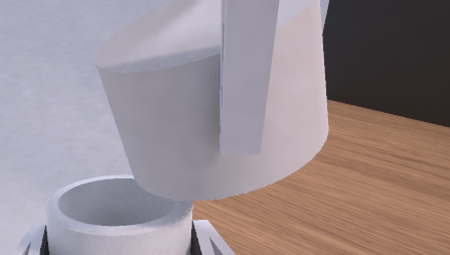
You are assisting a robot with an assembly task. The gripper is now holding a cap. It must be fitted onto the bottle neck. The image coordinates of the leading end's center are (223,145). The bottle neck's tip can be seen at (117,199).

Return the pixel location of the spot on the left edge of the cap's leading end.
(132,167)

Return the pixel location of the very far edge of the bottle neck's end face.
(123,175)

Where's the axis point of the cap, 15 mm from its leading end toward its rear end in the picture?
(207,69)

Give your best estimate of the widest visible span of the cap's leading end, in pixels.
200

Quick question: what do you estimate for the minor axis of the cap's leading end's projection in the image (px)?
92

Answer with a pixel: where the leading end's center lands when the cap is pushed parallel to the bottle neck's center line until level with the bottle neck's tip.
(218,200)

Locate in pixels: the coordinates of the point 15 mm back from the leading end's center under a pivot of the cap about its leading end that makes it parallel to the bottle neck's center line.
(229,61)

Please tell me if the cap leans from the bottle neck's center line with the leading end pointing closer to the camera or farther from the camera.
farther

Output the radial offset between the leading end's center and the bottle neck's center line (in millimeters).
20.2
